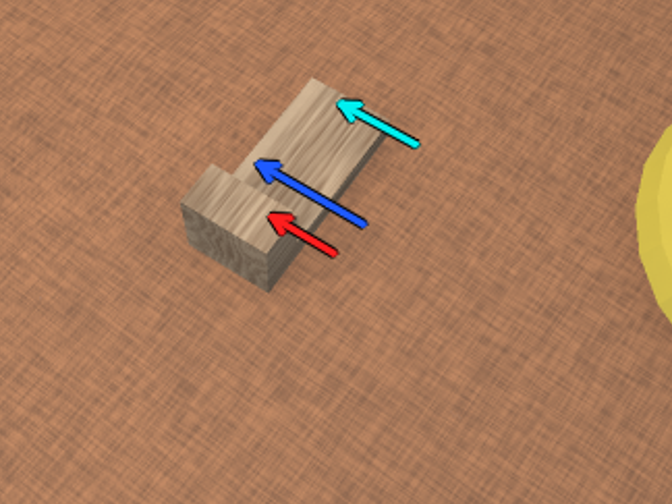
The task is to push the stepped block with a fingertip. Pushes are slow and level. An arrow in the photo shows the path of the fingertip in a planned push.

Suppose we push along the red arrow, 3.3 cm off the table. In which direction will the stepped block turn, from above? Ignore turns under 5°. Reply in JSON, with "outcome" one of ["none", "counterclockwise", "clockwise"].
{"outcome": "clockwise"}
